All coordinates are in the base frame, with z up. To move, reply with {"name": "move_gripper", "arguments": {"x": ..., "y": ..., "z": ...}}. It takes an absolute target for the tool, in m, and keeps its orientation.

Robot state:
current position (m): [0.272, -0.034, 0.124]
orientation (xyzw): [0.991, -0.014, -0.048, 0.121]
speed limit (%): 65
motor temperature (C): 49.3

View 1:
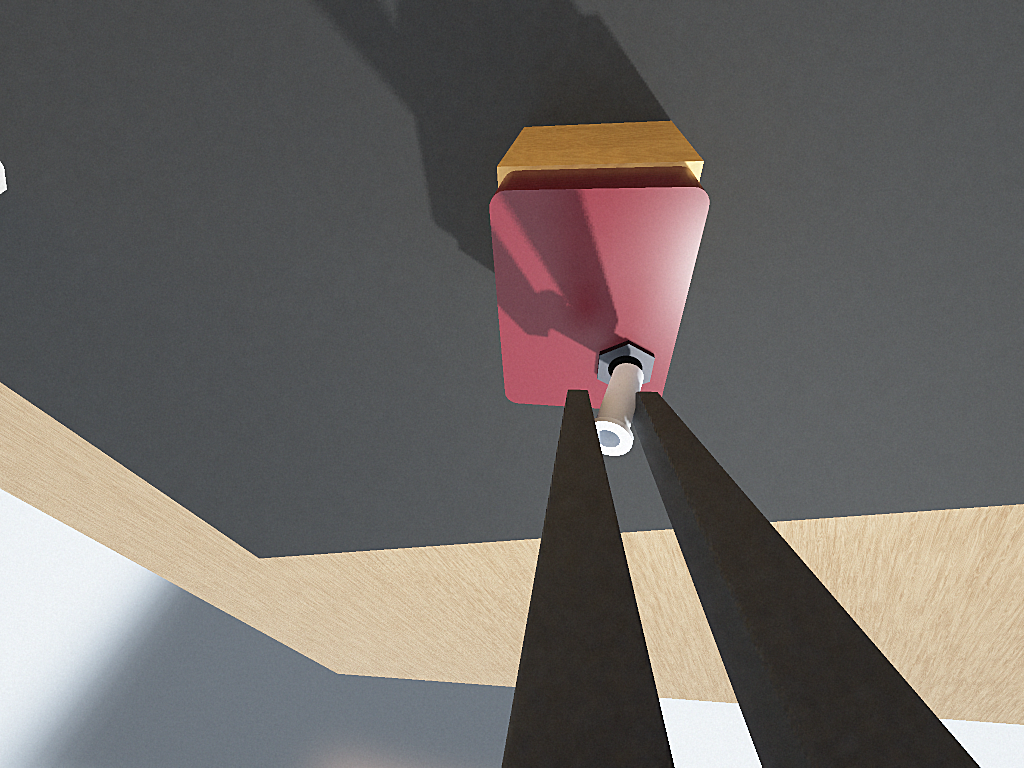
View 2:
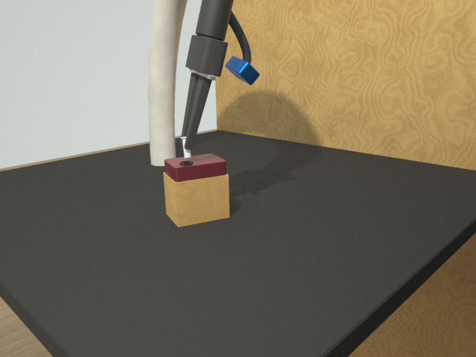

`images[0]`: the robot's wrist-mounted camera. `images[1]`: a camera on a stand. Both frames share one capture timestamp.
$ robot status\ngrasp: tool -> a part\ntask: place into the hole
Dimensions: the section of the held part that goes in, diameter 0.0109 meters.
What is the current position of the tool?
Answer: [0.272, -0.034, 0.124]
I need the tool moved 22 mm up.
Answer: {"name": "move_gripper", "arguments": {"x": 0.272, "y": -0.034, "z": 0.146}}
